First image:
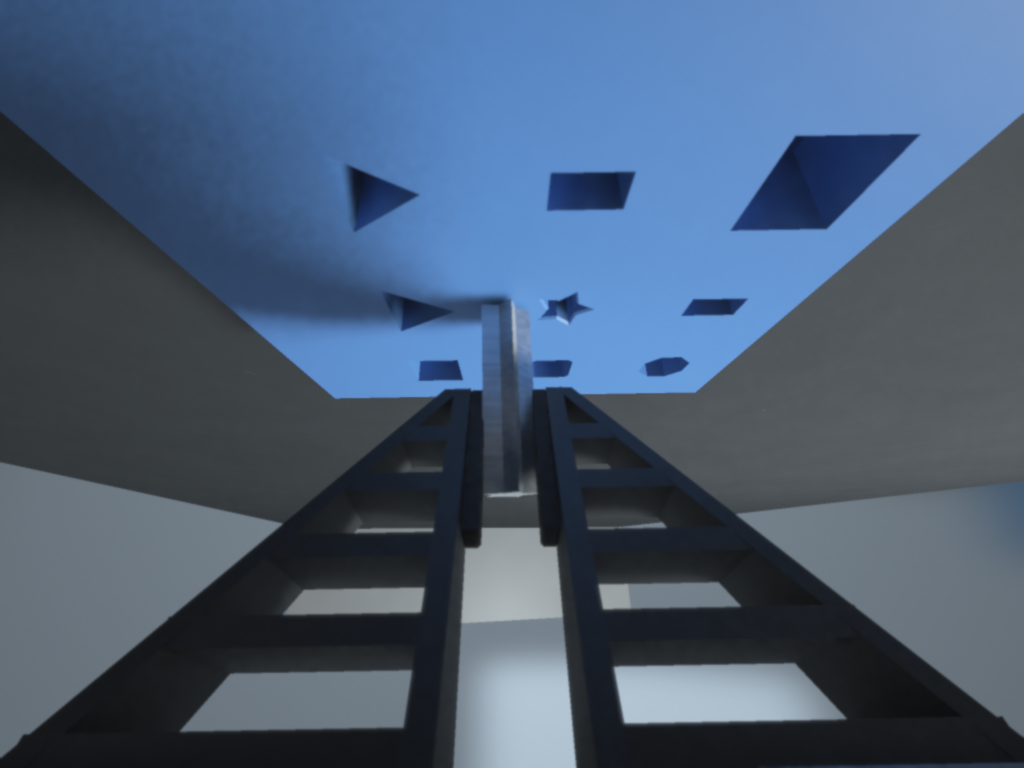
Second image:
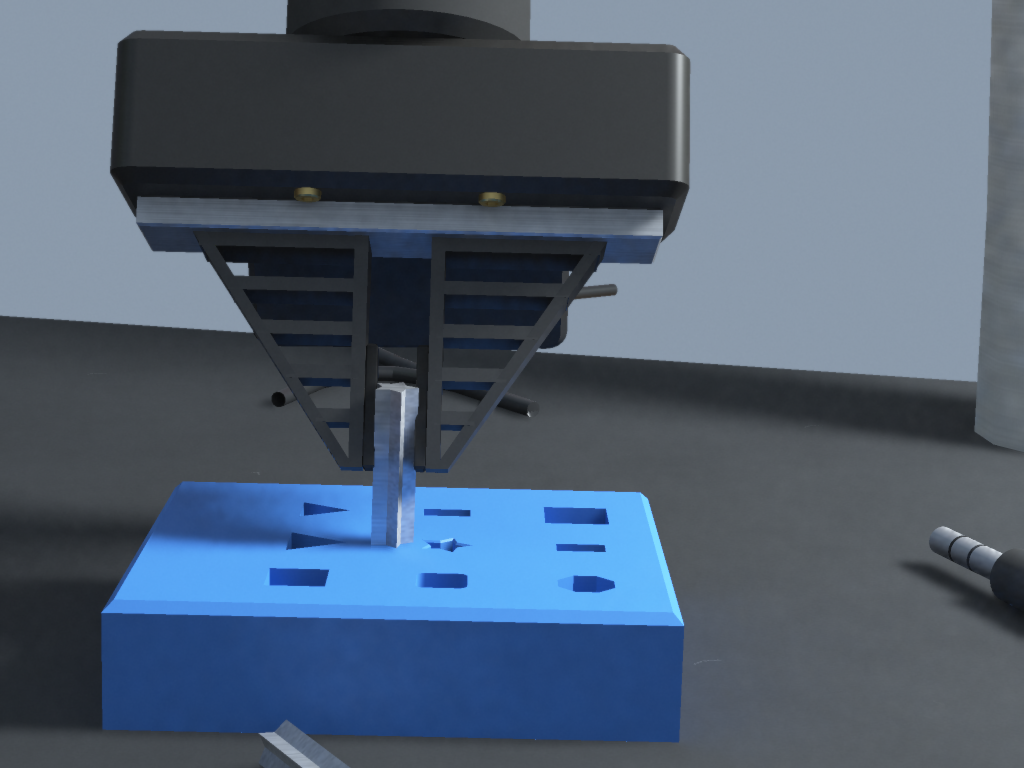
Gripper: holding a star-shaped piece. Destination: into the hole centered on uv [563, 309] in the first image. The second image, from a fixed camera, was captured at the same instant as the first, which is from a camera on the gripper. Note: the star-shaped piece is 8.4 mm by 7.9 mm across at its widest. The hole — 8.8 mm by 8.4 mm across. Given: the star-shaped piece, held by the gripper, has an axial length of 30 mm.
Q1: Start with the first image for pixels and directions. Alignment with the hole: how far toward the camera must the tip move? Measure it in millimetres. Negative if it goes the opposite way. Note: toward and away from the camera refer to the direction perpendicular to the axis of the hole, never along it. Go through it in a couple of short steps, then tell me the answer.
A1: The first image: tip at (503, 312), hole at (563, 309)
The second image: tip at (390, 541), hole at (444, 544)
Let g be the gap along the axis, d the offset away from the first image's camera, and s the offset to the right in the first image
s ≈ -10.2 mm
In the first image it looks -0.7 mm out along the axis: 0.84 g + 0.55 d + 0.05 s = -0.7
In the second image it looks 0.4 mm out along the axis: 0.96 g - 0.27 d + 0.02 s = 0.4
Solving: g = 0.4 mm, d = -0.9 mm
Answer: -0.9
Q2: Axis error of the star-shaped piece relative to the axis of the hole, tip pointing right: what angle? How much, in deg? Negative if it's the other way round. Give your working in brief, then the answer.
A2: Tip at (503, 312)
30 mm back along its center line: (509, 493)
If it were straight, that would be at (505, 492)
The difference has a component of 2.8 px right
At about 7.0 px/mm, that's 2.8 / 7.0 = 0.4 mm
Its back end leans asin(0.4 / 30) = 1° that way, so its tip points left
Answer: -1
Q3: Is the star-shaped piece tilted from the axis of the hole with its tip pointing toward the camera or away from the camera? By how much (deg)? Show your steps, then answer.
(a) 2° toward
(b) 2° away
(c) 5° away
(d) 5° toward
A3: If it were straight, the star-shaped piece would be seen about 57° from end-on
It's seen about 59° from end-on
Its back end leans 59 - 57 = 2° away from the camera, so its tip points toward the camera
Answer: a
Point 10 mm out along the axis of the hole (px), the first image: (567, 362)
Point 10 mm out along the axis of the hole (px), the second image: (445, 493)
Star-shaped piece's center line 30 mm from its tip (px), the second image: (395, 387)
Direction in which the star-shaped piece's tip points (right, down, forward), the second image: [-0.04, 0.97, 0.24]
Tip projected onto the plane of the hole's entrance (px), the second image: (390, 543)
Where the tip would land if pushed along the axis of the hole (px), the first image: (503, 310)
